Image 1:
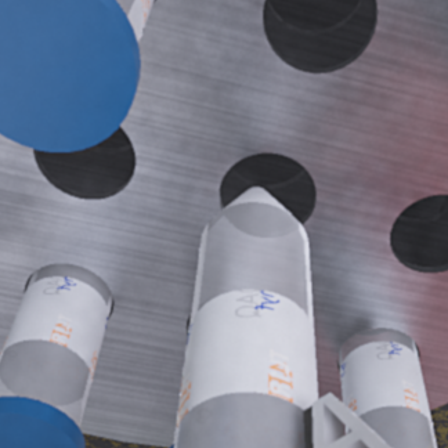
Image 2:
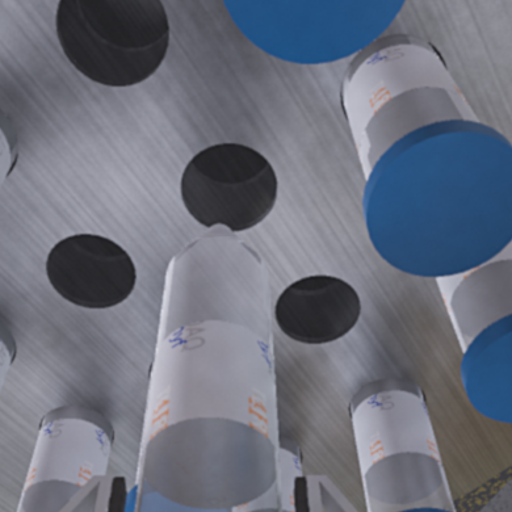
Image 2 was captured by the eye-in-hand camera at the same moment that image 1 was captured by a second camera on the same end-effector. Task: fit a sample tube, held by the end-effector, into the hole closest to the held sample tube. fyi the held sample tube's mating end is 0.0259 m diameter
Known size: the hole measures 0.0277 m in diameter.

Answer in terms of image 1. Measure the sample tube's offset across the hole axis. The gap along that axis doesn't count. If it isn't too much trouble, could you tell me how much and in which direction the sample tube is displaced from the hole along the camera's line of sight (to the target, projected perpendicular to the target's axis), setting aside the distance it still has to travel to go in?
7.0 mm toward the camera
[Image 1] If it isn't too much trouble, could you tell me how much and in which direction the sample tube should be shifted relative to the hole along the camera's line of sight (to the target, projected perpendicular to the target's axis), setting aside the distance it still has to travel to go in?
7.0 mm away from the camera
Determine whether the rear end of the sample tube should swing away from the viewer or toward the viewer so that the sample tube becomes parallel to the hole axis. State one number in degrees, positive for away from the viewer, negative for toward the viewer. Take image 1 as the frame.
0
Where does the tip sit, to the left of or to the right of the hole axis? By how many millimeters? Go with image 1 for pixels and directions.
left, 3.1 mm
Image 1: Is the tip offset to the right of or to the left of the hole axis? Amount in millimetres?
left, 3.1 mm
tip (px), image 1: x=256, y=198
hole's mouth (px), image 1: x=267, y=197
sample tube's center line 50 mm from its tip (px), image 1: x=252, y=320
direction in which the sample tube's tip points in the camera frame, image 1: [0.00, -0.65, 0.76]
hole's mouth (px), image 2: x=229, y=189
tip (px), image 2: x=219, y=234
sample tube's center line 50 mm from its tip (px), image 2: x=215, y=349
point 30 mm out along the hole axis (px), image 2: x=228, y=245
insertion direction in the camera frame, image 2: [0.00, -0.65, 0.76]
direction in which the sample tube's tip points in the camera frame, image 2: [0.00, -0.65, 0.76]
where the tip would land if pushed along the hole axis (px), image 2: x=220, y=212
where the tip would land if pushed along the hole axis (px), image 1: x=257, y=174
